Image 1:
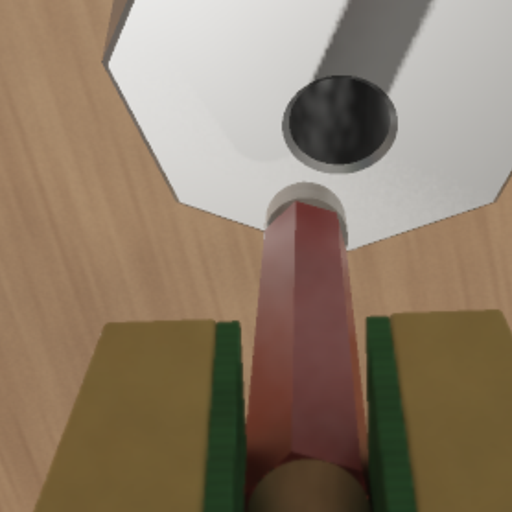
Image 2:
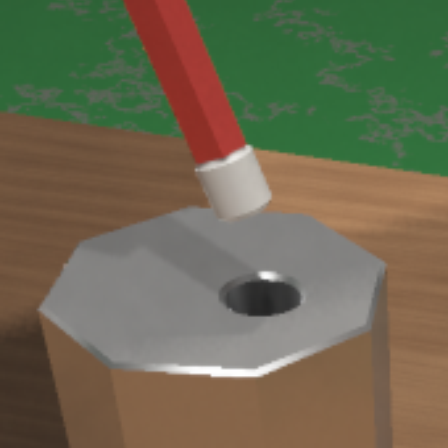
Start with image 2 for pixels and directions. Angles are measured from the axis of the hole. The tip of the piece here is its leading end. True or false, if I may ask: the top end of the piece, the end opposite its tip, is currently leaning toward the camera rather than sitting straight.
False
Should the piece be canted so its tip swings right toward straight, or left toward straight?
Left
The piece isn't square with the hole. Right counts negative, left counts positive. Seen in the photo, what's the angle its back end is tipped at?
18°
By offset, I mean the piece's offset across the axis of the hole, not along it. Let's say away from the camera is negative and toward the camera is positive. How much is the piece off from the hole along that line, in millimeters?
+4.9 mm
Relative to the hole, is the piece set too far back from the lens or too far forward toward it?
Too far forward toward the lens, 4.9 mm.
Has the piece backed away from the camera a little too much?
No
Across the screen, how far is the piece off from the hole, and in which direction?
1.1 mm to the left
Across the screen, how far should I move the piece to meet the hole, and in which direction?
1.1 mm to the right
